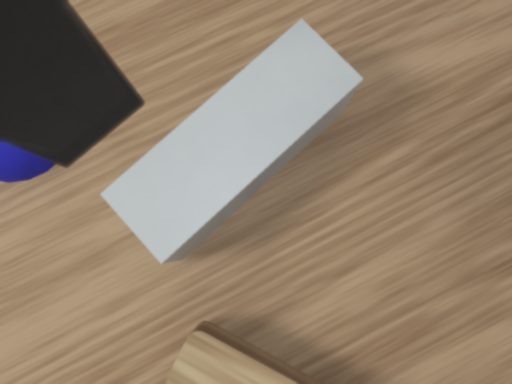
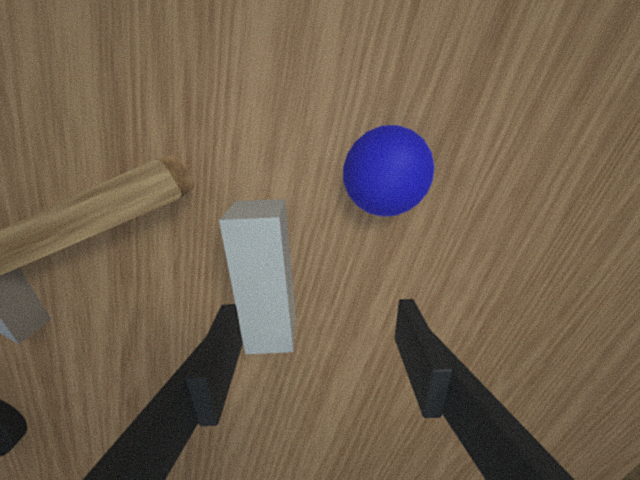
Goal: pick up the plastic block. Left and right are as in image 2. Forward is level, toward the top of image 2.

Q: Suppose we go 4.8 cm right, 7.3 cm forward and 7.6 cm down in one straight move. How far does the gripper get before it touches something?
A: All the way
